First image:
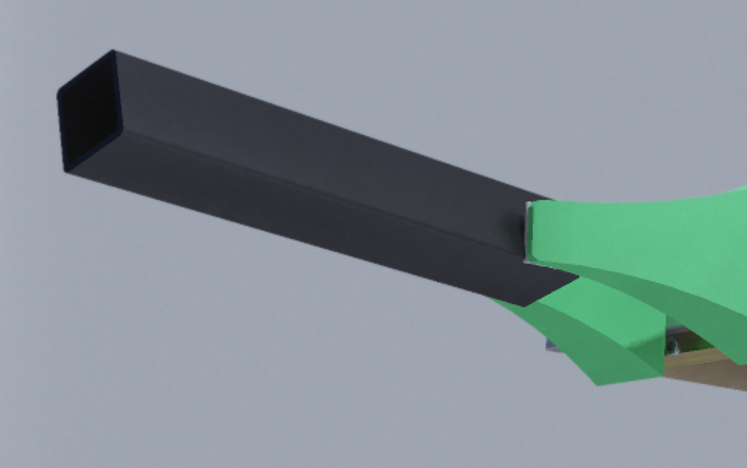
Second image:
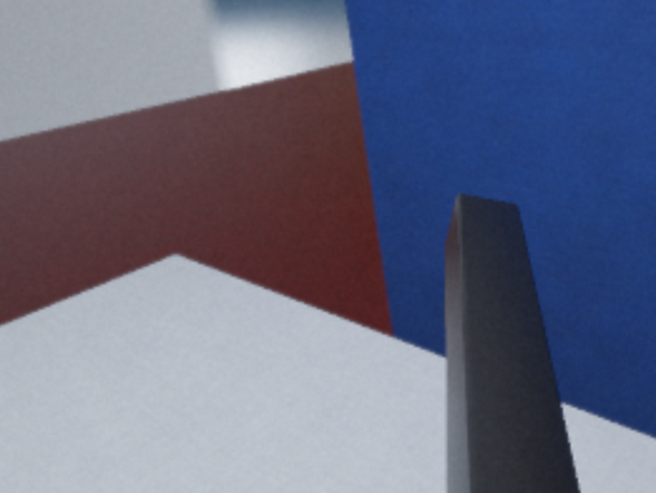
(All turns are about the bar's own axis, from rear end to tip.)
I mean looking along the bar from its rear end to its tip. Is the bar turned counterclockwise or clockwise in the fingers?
clockwise
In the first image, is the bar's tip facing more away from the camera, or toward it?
toward
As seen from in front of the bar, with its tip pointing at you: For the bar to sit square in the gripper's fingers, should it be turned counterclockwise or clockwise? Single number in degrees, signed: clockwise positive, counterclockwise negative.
18
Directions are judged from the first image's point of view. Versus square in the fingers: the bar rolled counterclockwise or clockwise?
counterclockwise
